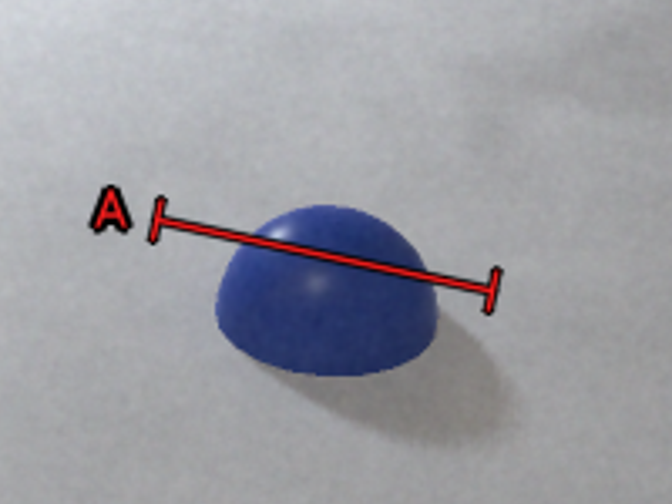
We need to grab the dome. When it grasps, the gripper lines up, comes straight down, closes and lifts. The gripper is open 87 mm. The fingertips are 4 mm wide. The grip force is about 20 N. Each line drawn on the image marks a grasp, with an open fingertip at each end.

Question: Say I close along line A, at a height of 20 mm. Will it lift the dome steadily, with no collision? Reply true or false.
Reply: false
